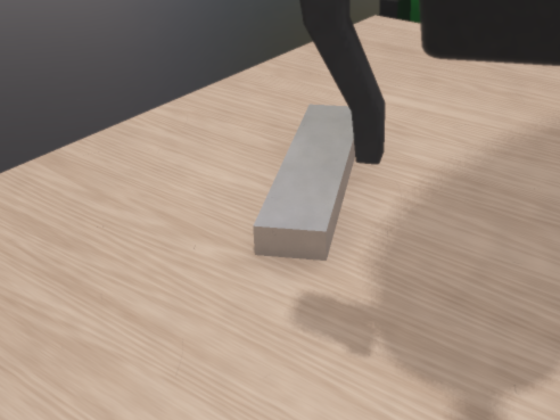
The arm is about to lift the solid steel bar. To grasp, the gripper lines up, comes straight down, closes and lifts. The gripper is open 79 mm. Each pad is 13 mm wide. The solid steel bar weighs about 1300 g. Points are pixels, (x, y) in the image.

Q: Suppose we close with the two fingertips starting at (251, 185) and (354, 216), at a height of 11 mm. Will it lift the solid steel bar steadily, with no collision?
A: No
